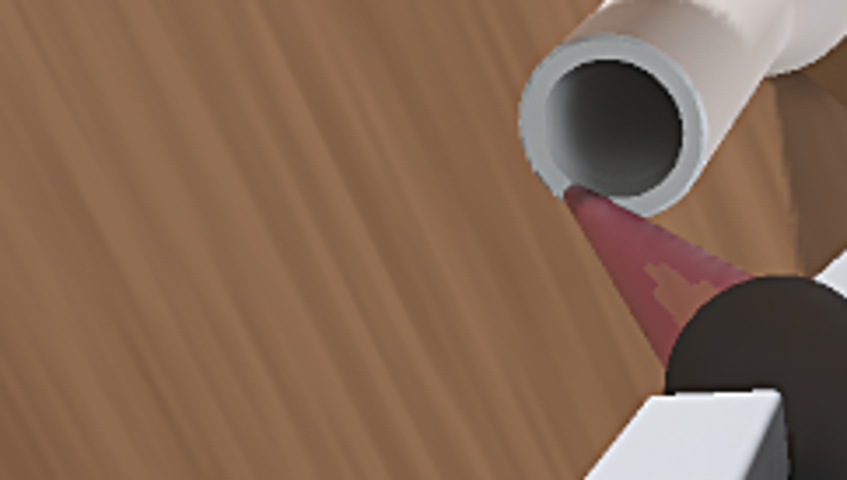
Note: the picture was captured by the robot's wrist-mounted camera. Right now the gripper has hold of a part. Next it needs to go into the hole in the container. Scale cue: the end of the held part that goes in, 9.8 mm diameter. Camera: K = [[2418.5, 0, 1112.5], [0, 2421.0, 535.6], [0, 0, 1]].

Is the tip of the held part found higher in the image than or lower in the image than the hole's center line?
Lower

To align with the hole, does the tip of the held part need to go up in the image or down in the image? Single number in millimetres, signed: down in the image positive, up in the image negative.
-3
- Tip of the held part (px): (576, 196)
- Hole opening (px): (612, 129)
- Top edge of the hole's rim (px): (607, 59)
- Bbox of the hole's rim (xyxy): [542, 59, 683, 198]
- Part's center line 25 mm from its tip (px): (654, 270)
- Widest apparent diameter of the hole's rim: 146 px
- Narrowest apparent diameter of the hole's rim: 133 px
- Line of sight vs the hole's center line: 18°
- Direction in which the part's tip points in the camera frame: [-0.40, -0.32, 0.86]
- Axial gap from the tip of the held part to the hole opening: 7 mm
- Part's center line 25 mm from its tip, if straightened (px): (498, 292)
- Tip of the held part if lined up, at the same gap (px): (593, 152)
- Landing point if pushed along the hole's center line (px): (595, 172)
